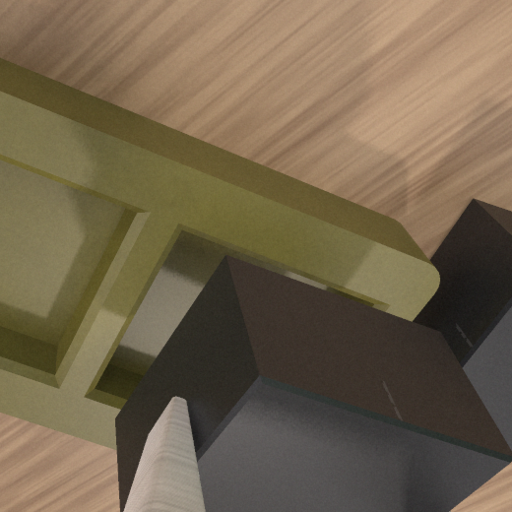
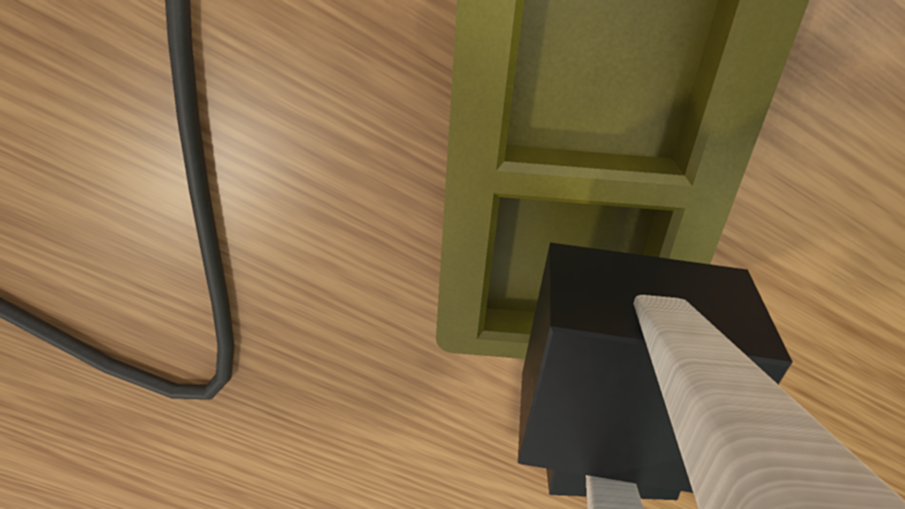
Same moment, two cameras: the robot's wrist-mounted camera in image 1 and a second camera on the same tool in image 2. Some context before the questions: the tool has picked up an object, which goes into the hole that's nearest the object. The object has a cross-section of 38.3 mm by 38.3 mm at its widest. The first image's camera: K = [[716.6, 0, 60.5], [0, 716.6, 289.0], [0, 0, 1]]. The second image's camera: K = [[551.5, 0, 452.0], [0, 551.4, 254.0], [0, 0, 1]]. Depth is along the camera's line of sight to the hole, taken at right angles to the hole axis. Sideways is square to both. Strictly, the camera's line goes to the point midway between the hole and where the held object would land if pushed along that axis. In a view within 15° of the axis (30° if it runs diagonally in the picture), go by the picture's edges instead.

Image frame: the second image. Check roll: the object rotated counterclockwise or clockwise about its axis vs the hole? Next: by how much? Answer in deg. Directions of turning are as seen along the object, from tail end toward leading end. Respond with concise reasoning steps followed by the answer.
Across its leading end, its midline runs from [537, 312] to [709, 337]
Matched to the hole, that would run from [537, 313] to [710, 336]
So it's rolled about 1° clockwise
Final answer: 1 degree clockwise

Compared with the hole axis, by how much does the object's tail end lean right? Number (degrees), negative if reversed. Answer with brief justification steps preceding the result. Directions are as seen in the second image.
Leading end at [622, 324]
20 mm back along its center line: [634, 397]
If it were straight, that would be at [645, 393]
The difference has a component of 11.9 px left
At about 5.52 px/mm, that's 11.9 / 5.52 = 2.2 mm
Its tail end leans asin(2.2 / 20) = 6° that way, so its leading end points right
Final answer: -6

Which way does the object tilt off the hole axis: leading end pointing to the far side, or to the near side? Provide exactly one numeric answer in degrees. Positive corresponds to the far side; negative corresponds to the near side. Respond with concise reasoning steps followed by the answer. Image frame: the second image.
If it were straight, the object would be seen about 41° from end-on
It's seen about 43° from end-on
Its tail end leans 43 - 41 = 2° to the far side, so its leading end points to the near side
Final answer: -2

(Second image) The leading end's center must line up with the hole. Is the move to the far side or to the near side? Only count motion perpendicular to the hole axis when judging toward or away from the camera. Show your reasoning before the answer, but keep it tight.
The second image: leading end at [622, 324], hole at [572, 279]
The first image: leading end at [267, 375], hole at [228, 353]
Let g be the gap along the axis, d the offset away from the second image's camera, and s the offset to the right in the second image
s ≈ 8.1 mm
In the second image it looks 12.0 mm out along the axis: 0.58 g + 0.81 d - 0.04 s = 12.0
In the first image it looks 5.3 mm across the axis (right is positive): 0.96 d + 0.27 s = 5.3
Solving: g = 16.7 mm, d = 3.2 mm
Final answer: Near side
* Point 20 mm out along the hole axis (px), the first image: [246, 425]
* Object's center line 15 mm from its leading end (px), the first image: [288, 446]
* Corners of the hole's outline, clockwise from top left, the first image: [182, 234], [377, 309], [266, 452], [94, 393]
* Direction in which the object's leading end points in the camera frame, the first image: [0.02, -0.62, 0.79]
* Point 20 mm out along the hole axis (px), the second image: [584, 332]
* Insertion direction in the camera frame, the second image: [0.05, -0.53, 0.85]
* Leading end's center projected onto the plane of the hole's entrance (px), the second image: [608, 281]
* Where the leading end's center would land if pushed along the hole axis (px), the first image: [250, 318]
